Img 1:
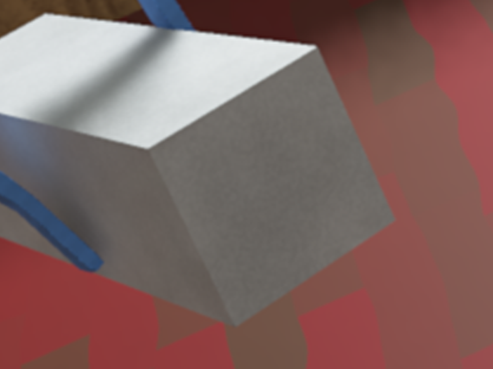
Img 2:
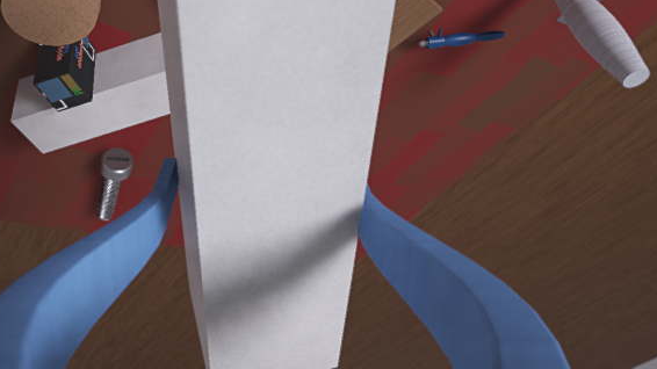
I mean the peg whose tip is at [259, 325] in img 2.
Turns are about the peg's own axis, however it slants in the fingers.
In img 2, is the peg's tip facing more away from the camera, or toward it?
Away
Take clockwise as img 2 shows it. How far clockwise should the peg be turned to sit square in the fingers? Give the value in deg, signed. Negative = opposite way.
+16
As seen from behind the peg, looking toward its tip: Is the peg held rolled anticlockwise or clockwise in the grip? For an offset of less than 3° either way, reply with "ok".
Anticlockwise
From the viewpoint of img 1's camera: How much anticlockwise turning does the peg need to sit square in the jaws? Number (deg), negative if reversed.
+16
